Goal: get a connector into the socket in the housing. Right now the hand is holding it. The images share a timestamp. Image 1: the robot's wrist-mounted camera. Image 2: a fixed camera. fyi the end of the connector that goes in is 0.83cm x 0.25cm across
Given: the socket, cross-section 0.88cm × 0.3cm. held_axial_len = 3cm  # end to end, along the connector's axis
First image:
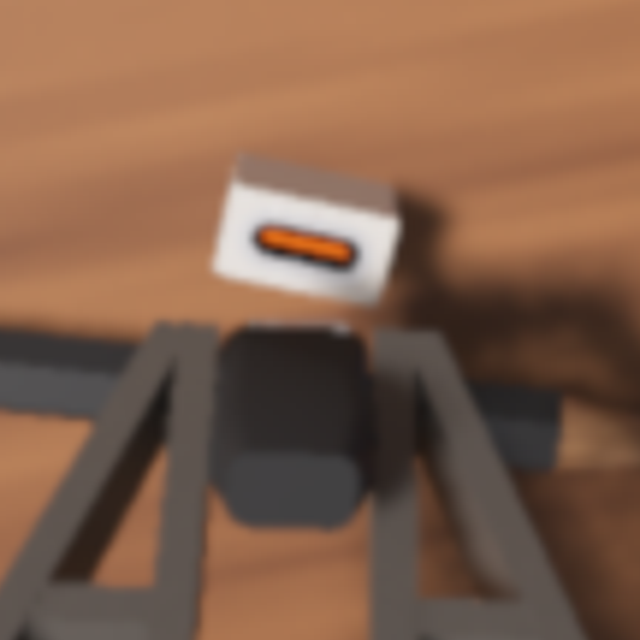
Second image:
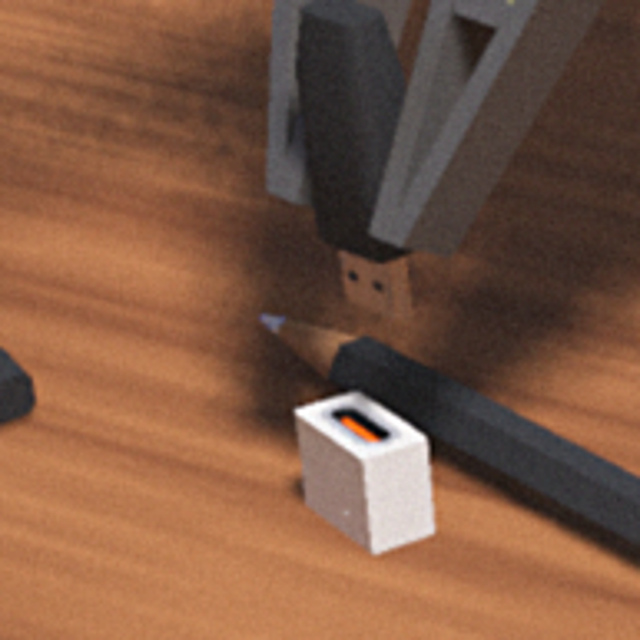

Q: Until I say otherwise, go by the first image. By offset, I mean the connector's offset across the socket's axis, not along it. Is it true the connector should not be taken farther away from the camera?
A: Yes
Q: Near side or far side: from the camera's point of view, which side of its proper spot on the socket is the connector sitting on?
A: Far side
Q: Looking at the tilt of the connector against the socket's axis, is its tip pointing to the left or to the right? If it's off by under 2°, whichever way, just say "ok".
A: ok
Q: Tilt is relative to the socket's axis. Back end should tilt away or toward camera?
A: away
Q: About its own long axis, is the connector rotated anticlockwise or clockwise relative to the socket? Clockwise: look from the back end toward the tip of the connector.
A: Anticlockwise
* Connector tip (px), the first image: (295, 337)
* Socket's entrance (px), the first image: (305, 246)
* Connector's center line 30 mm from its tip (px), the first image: (292, 491)
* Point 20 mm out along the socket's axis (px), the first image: (303, 332)
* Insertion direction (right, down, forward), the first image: [-0.02, -0.27, 0.96]
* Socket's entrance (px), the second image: (360, 424)
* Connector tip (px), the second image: (379, 308)
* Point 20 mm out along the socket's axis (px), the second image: (341, 238)
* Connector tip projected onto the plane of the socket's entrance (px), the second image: (389, 415)
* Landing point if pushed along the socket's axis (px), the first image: (297, 287)
